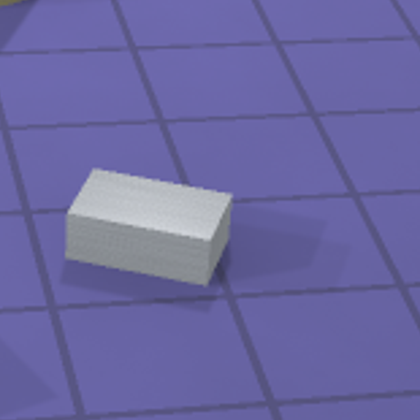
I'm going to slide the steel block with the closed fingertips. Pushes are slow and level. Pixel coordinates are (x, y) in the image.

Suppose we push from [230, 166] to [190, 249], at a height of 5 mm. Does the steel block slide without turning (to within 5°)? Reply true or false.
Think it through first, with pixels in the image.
In the image, it goes mostly down.
The center of mass is at [149, 226]. Projected to the push's height, it's at [148, 235].
The push's line passes right of the center of mass.
Pushing down, right of the center of mass, turns it clockwise.
Answer: false
